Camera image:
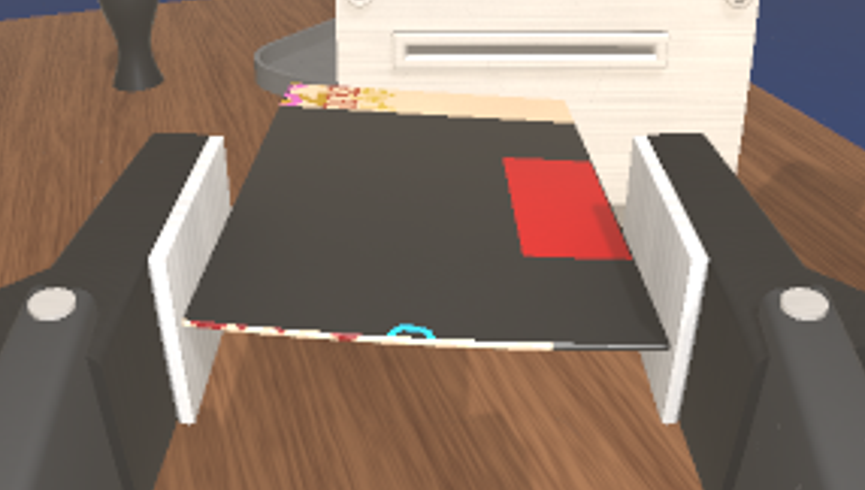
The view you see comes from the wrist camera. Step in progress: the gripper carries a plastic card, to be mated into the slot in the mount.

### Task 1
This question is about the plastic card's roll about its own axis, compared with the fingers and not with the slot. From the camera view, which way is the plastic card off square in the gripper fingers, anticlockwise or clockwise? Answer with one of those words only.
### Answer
clockwise
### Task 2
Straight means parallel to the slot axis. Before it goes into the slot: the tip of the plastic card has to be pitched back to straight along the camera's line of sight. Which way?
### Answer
Toward the lens
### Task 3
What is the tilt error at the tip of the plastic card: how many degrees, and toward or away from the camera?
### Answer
4° away from the camera
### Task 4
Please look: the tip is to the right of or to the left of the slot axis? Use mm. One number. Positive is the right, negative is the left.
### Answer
-22.9
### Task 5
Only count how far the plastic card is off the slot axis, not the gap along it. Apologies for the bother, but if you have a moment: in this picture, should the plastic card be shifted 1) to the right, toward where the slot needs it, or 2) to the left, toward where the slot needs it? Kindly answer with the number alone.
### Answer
1
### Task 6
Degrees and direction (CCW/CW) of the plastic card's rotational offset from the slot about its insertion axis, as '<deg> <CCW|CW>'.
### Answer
4 CW
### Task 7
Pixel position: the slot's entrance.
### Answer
(532, 51)
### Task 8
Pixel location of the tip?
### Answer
(427, 93)
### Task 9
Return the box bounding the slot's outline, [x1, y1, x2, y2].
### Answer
[406, 46, 655, 57]
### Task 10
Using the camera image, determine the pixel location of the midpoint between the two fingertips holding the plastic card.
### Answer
(428, 212)
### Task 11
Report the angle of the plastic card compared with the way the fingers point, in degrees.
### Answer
4 degrees
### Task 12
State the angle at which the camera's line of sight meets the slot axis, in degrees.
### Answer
21 degrees
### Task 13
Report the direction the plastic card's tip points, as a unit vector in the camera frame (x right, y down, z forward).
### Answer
[0.00, -0.28, 0.96]
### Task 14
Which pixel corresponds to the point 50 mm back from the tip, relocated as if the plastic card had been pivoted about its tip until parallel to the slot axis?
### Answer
(427, 224)
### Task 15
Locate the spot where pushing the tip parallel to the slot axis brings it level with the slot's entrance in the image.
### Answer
(427, 53)
